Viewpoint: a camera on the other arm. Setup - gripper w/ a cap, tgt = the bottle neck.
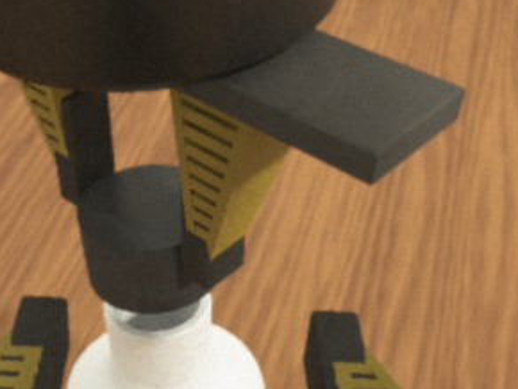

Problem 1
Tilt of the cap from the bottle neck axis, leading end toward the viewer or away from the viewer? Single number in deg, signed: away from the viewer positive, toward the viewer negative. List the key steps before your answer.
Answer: If it were straight, the cap would be seen about 48° from end-on
It's seen about 50° from end-on
Its tail end leans 50 - 48 = 2° away from the viewer, so its leading end points toward the viewer
=> -2
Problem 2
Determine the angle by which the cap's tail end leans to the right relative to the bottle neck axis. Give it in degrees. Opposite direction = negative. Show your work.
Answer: Leading end at (155, 268)
10 mm back along its center line: (151, 235)
If it were straight, that would be at (152, 235)
The difference has a component of 1.3 px to the left
At about 4.4 px/mm, that's 1.3 / 4.4 = 0.3 mm
Its tail end leans asin(0.3 / 10) = 2° that way, so its leading end points to the right
=> -2
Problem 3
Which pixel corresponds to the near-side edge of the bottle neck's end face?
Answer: (159, 336)
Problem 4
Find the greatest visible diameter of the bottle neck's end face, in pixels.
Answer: 103 px
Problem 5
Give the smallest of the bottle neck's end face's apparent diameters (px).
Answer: 71 px
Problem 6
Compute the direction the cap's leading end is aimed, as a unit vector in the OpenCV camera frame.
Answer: [0.08, 0.71, 0.70]
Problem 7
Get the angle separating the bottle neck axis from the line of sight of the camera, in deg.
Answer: 46°
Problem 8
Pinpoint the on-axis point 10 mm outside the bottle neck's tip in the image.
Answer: (154, 269)
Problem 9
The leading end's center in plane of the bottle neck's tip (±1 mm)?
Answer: No
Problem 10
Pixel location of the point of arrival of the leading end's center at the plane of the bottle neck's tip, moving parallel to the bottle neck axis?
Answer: (158, 299)
